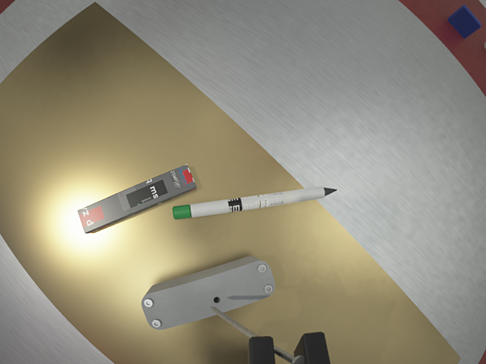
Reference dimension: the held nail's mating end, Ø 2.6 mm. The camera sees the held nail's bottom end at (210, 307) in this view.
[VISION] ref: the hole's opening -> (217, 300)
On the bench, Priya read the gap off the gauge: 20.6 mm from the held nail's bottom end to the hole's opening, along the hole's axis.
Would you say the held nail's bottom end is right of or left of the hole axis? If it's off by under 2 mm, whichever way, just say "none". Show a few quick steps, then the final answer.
Tip at (210, 307), hole at (217, 300)
Gap along the axis ≈ 20.6 mm
Pushed straight in, it lands at (208, 297)
Its miss has a component of 7.1 px left
Scale that way ≈ 1.61 px/mm
Offset = 7.1 / 1.61 = 4.4 mm
So: left
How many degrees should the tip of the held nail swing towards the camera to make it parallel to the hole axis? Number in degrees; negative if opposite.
-5
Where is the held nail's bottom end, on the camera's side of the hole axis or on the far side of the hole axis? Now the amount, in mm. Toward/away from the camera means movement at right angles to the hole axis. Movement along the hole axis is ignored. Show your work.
Tip at (210, 307), hole at (217, 300)
Gap along the axis ≈ 20.6 mm
Pushed straight in, it lands at (208, 297)
Its miss has a component of 4.7 px towards the camera
Scale that way ≈ 1.52 px/mm
Offset = 4.7 / 1.52 = 3.1 mm
So: camera's side, 3.1 mm
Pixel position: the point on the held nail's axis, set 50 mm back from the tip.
(261, 341)
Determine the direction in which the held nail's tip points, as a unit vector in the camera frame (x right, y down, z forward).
[-0.49, 0.14, 0.86]
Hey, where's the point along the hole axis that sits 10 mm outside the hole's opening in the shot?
(218, 304)
